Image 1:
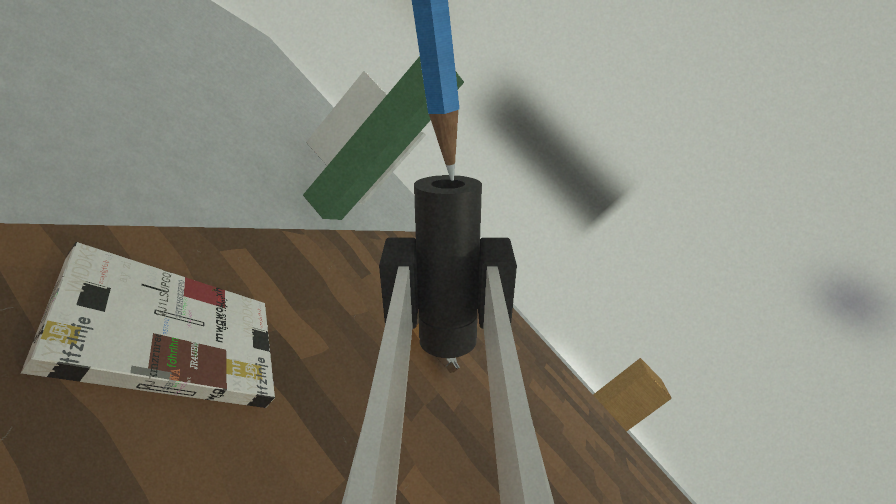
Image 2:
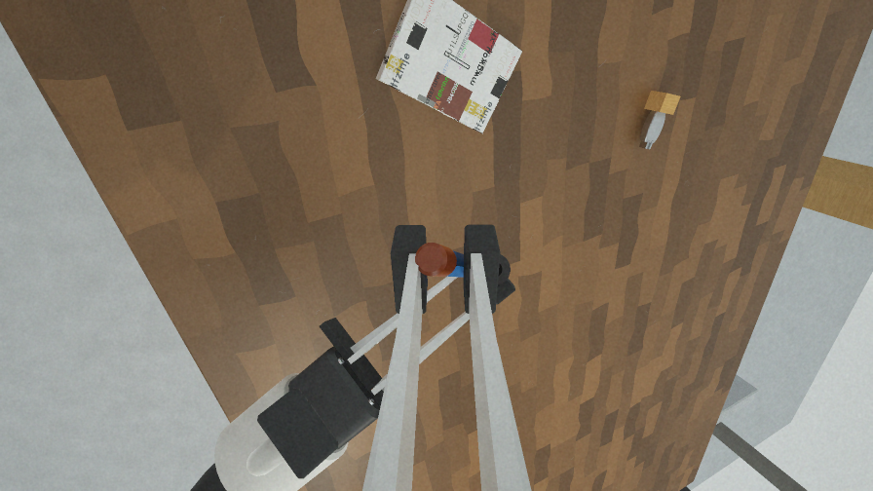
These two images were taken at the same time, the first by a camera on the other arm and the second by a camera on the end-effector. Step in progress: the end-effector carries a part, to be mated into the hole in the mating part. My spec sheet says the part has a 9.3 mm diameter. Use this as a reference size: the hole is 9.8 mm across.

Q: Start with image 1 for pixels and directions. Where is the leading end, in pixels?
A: (452, 179)
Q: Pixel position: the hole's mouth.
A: (447, 183)
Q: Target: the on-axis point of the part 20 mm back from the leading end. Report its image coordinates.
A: (443, 108)
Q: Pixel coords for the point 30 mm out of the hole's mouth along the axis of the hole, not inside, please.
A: (447, 70)
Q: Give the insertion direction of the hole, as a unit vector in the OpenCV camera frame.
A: [0.00, 0.91, 0.42]
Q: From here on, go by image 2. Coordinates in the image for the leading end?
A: (494, 271)
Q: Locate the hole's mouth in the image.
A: (494, 269)
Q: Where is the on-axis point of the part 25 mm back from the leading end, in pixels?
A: (488, 270)
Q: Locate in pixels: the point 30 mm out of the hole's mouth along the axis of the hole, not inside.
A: (497, 268)
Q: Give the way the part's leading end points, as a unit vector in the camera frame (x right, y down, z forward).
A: [0.26, 0.09, 0.96]
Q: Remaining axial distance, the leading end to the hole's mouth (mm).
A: 1.4 mm
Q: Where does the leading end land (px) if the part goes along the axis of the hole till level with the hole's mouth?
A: (494, 271)
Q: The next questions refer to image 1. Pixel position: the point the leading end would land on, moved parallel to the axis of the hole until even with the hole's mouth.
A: (452, 184)
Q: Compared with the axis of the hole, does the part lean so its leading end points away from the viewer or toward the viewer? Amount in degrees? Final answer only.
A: away, 7 degrees
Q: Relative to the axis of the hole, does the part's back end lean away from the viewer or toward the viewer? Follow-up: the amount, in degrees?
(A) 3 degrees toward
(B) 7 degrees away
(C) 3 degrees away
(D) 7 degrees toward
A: D
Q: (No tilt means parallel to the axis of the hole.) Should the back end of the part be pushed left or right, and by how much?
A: Right, 7°
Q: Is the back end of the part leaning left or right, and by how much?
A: Left, 7°
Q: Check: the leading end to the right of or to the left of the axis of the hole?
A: right
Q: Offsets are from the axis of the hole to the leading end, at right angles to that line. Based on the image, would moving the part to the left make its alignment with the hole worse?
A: No
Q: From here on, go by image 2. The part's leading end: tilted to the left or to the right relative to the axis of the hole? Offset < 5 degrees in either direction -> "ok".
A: right
